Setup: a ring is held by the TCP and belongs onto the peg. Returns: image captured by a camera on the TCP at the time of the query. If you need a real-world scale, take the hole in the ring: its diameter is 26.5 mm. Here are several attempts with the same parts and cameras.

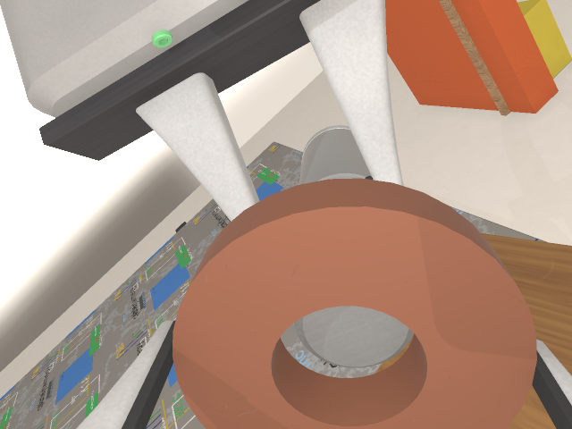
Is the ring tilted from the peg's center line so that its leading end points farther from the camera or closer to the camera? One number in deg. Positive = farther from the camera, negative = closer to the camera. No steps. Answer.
-1
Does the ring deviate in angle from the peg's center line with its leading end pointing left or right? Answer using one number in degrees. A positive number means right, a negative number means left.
1
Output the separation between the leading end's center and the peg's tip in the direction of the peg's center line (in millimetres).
3.3

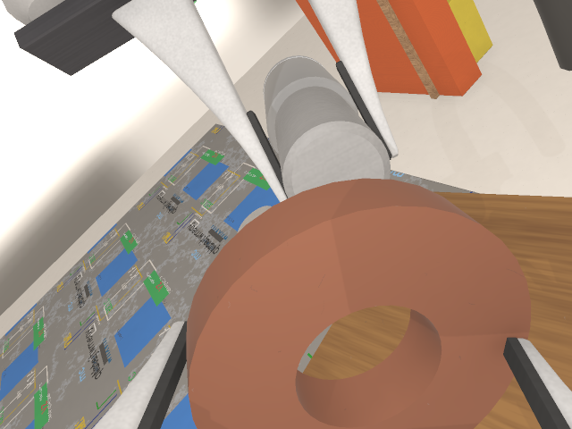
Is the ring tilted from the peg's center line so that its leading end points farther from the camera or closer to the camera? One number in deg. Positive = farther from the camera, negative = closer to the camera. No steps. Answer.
-4
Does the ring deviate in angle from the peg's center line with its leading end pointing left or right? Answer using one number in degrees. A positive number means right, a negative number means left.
-9
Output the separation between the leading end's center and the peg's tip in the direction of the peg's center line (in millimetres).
27.3

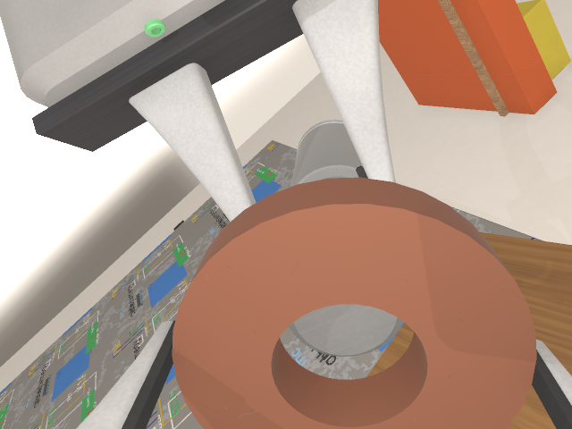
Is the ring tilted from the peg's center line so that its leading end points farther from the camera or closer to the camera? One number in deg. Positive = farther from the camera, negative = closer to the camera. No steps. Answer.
0
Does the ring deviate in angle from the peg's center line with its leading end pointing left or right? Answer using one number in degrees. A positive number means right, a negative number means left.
0
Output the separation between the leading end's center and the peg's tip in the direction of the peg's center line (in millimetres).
4.3

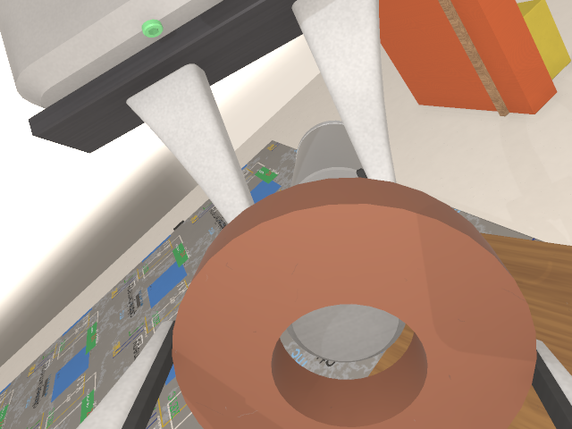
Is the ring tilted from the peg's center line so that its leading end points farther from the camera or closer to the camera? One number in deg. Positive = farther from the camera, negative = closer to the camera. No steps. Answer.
0
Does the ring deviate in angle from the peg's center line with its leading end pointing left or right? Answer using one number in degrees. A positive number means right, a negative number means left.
0
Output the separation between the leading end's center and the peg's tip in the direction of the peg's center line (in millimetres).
2.5

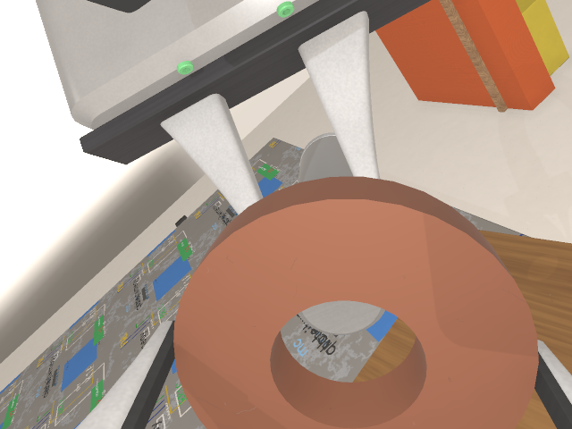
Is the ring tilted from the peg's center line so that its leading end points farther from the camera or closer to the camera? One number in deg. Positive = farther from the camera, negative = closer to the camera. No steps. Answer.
3
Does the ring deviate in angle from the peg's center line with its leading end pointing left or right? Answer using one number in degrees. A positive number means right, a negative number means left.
3
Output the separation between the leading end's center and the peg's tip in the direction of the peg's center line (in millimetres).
27.3

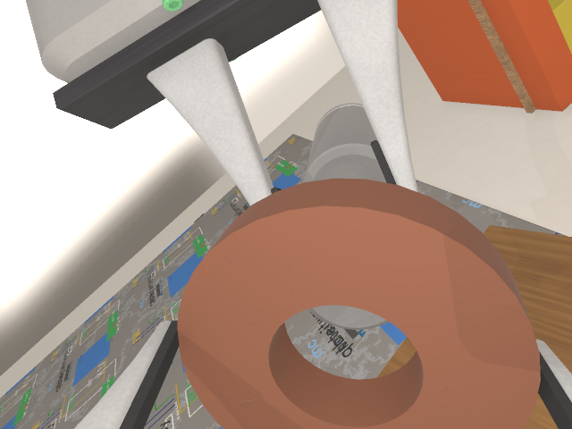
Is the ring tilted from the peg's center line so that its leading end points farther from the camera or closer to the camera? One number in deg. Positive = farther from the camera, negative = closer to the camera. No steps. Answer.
-1
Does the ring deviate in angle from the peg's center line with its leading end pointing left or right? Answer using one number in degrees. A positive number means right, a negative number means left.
7
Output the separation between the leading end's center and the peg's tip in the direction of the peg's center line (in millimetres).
6.5

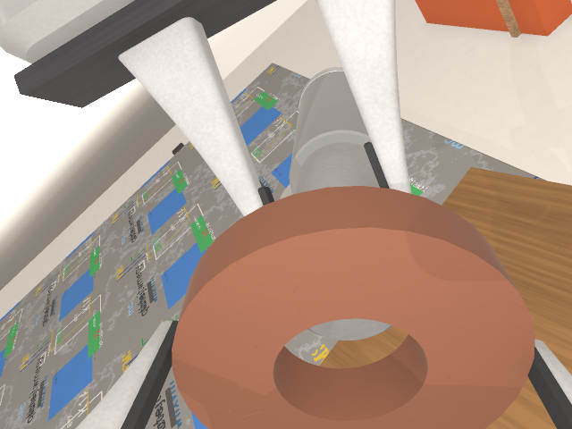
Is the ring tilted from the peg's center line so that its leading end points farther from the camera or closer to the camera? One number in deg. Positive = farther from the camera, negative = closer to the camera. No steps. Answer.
0
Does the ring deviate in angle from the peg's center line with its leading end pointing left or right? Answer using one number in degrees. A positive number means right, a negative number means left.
-4
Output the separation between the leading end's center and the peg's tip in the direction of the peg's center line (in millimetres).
3.7

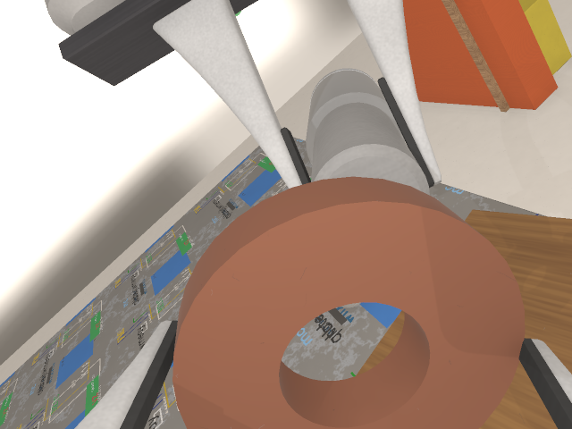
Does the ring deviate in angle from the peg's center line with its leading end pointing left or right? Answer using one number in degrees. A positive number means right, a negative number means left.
-12
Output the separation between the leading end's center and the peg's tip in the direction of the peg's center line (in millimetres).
16.5
